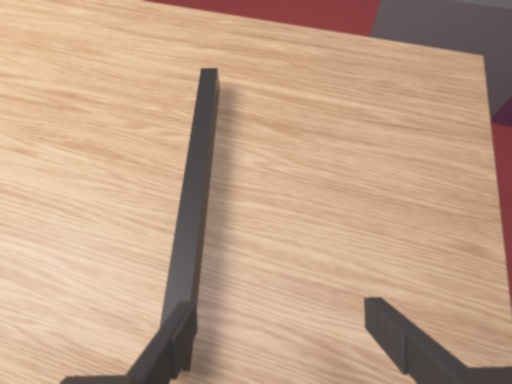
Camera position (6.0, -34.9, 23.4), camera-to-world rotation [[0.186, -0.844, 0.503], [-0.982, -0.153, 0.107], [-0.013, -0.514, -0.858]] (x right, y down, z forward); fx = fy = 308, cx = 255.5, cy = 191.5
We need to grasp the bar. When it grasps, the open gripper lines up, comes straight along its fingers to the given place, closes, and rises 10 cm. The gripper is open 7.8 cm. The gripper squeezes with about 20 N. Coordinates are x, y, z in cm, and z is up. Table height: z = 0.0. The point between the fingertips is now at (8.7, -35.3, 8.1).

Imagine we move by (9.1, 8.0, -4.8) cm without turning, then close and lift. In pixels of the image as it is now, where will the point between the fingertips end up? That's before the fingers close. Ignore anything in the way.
(192, 183)

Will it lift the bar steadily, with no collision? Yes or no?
No
